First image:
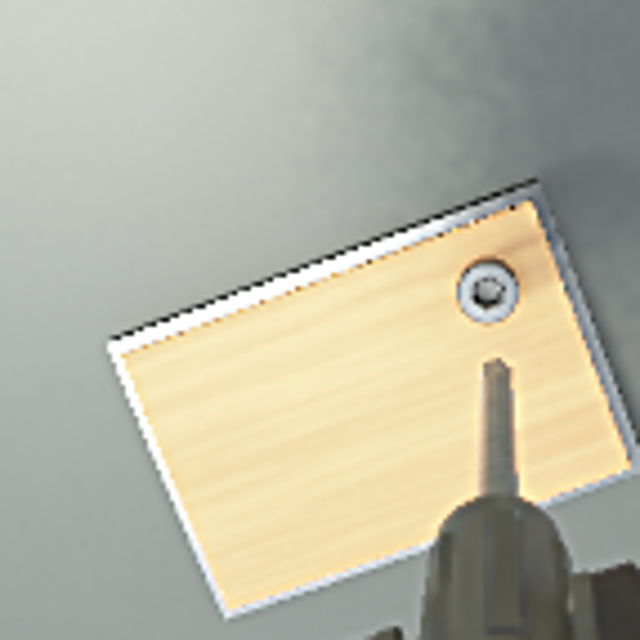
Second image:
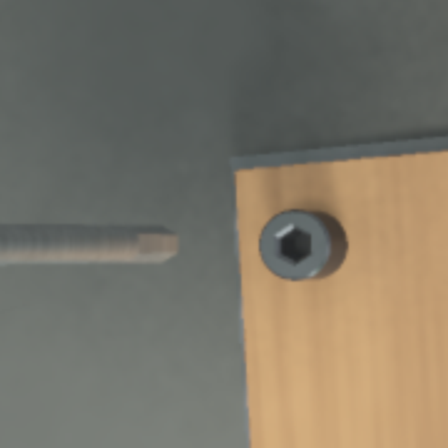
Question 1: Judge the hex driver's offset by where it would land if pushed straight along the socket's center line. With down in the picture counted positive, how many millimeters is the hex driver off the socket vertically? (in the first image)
3.5 mm
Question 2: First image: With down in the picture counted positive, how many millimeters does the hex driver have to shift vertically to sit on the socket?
-3.5 mm
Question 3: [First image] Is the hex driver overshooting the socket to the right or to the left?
right
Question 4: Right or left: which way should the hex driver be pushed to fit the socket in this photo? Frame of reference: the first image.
It should be pushed to the left.
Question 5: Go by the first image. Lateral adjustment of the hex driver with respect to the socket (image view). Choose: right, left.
Left
